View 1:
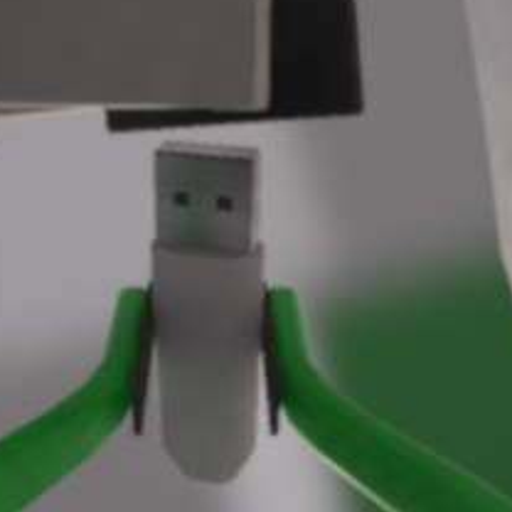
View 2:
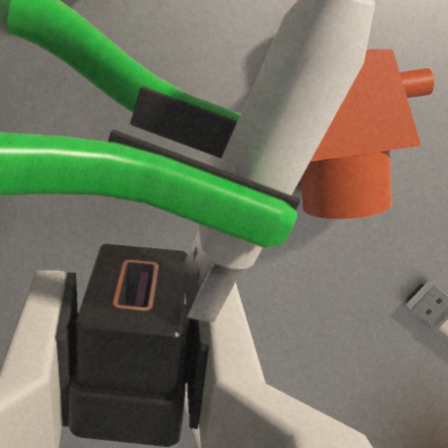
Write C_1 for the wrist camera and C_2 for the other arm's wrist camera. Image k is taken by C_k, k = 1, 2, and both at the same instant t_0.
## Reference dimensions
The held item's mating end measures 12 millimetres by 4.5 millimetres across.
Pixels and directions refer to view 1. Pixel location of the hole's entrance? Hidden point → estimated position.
(241, 121)
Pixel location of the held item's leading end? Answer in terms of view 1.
(207, 148)
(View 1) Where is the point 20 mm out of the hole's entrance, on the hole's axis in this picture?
(255, 311)
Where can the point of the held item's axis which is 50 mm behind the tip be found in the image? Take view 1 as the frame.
(207, 468)
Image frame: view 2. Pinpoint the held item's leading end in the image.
(197, 292)
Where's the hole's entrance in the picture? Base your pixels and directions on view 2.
(136, 283)
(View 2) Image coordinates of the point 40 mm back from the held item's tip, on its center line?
(307, 68)
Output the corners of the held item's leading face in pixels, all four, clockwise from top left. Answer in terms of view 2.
(182, 264), (208, 269), (214, 324), (186, 318)
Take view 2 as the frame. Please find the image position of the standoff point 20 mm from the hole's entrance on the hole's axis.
(141, 179)
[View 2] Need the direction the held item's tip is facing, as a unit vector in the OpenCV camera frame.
[-0.29, 0.76, 0.58]
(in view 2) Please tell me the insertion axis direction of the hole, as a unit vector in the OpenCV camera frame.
[-0.05, 0.87, 0.49]
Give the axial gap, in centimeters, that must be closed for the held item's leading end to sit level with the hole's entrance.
0.32 cm
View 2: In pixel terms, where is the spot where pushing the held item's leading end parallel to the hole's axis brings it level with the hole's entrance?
(196, 308)
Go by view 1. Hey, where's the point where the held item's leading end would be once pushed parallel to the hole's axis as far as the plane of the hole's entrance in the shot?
(205, 121)
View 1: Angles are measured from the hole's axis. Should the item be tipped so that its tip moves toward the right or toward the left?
Its tip should move toward the left.
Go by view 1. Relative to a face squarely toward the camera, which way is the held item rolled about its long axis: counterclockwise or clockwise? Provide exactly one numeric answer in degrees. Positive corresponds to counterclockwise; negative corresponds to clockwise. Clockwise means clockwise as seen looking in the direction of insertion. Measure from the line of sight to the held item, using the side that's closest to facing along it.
15
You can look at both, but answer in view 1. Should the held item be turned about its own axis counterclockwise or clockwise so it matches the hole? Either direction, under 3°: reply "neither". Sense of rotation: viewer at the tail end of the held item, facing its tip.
Clockwise
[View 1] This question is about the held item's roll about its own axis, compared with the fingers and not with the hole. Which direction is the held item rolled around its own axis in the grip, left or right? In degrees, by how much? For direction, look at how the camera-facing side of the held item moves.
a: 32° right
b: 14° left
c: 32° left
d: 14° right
b
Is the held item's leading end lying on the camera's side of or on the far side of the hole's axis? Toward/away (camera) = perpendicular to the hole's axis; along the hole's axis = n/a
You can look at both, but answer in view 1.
Far side
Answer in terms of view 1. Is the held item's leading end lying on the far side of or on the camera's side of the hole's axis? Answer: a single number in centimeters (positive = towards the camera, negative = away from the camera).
-1.09
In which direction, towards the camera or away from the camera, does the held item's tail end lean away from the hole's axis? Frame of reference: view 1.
Away
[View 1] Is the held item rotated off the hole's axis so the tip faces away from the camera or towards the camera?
Towards
